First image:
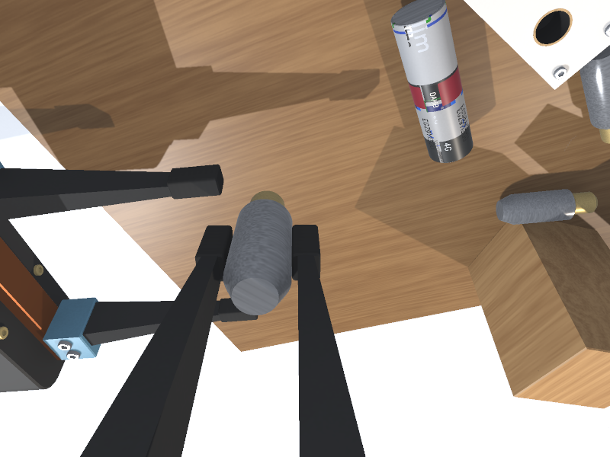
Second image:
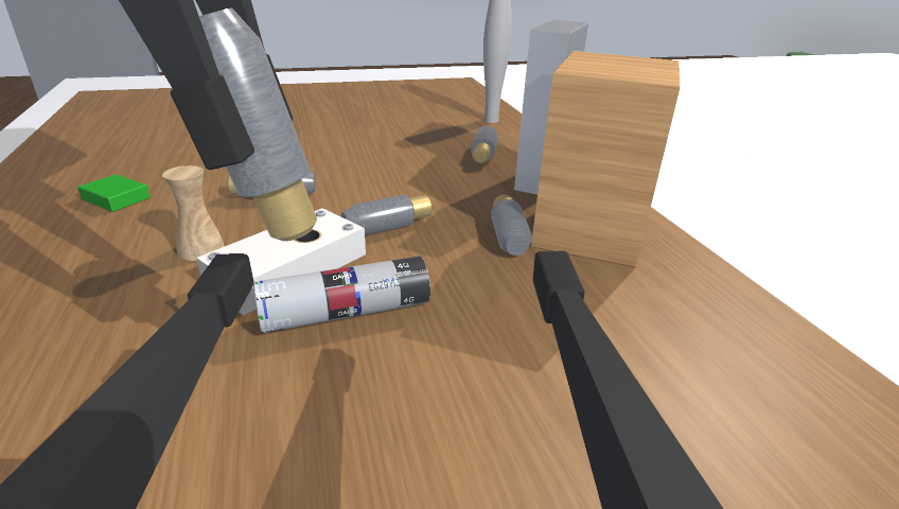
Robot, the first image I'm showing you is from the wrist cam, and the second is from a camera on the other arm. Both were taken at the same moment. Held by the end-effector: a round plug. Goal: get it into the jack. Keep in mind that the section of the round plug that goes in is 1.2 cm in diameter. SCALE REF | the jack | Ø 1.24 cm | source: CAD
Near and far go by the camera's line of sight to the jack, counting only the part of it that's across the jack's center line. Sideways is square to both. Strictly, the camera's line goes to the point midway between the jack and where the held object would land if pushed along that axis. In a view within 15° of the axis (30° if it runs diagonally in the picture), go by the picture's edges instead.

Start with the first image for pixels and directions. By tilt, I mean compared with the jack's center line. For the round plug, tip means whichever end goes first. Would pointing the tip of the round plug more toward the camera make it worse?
No
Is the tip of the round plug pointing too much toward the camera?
No
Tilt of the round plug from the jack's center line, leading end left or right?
Left
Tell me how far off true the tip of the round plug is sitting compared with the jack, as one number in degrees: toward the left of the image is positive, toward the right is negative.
8.4°
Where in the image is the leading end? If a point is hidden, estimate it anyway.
(267, 204)
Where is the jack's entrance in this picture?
(552, 27)
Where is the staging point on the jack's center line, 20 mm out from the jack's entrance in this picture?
(576, 48)
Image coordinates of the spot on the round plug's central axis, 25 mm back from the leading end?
(262, 242)
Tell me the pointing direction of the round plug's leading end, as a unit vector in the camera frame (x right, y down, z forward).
[-0.02, -0.49, 0.87]
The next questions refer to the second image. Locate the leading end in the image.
(296, 232)
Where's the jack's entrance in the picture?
(306, 235)
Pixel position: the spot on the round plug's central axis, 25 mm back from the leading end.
(255, 135)
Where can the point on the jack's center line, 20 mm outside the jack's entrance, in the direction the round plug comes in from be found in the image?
(302, 197)
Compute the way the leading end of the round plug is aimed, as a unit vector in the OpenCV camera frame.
[0.24, 0.85, 0.46]
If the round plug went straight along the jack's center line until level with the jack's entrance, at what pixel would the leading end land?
(318, 412)
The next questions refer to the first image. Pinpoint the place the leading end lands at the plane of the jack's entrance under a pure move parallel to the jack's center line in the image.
(276, 112)
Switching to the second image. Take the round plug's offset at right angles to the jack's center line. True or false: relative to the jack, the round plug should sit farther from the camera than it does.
True
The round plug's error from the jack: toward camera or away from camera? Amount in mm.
Toward camera, 114.3 mm.
